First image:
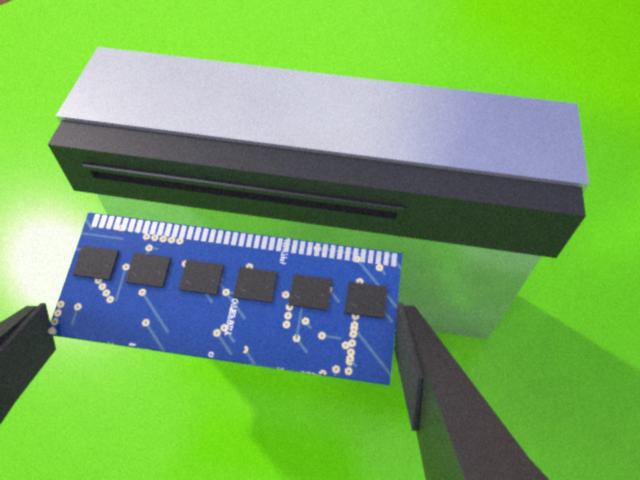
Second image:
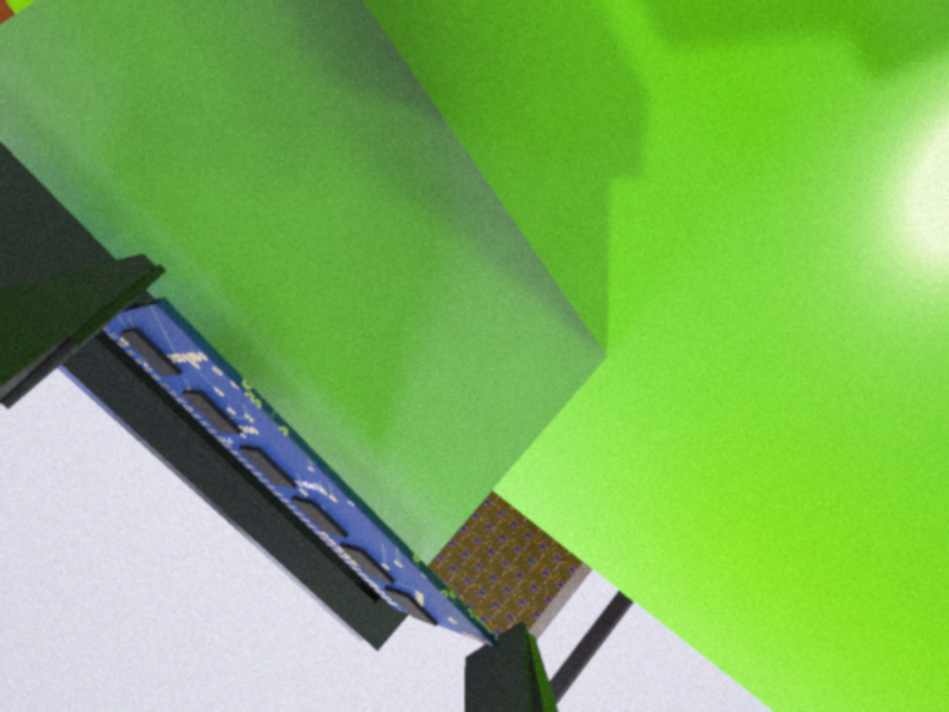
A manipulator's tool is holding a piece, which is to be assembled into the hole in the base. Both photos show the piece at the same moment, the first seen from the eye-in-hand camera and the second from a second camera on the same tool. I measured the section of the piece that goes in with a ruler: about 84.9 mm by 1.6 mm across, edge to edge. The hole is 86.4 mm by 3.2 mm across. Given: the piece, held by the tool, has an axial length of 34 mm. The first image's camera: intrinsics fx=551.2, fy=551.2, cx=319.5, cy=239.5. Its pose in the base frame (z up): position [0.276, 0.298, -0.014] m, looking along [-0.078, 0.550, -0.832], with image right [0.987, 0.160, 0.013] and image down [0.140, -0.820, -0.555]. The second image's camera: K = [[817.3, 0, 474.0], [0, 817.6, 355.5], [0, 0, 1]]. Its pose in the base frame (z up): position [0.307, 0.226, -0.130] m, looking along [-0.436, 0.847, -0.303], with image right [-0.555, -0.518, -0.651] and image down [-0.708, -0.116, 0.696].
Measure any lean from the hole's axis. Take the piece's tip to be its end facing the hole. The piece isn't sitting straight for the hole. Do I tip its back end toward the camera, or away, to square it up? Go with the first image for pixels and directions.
Toward
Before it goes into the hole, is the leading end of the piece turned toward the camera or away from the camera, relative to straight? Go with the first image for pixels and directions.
toward
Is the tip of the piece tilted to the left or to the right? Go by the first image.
The tip is tilted to the left.
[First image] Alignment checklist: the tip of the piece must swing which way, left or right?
right
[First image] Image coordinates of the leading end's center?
(242, 233)
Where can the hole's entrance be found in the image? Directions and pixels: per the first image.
(240, 194)
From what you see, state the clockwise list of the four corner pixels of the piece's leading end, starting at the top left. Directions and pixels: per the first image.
(95, 212), (394, 251), (394, 254), (97, 215)
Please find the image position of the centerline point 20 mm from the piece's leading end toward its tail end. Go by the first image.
(226, 305)
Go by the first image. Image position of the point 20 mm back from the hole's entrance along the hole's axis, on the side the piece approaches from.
(222, 255)
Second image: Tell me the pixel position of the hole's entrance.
(253, 476)
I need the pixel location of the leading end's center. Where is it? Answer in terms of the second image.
(263, 477)
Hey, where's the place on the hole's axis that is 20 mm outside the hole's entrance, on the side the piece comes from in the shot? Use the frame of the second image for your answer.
(284, 502)
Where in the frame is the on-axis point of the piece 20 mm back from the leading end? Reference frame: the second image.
(312, 487)
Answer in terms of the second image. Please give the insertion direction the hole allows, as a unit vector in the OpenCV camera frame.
[-0.52, -0.12, 0.85]
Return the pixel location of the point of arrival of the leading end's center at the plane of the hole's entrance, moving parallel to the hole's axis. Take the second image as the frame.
(245, 463)
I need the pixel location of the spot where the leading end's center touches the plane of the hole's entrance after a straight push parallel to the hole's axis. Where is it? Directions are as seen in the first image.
(252, 198)
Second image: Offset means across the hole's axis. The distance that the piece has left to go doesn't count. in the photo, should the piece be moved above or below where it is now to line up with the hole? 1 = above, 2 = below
2
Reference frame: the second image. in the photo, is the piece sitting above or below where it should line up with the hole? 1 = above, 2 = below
1
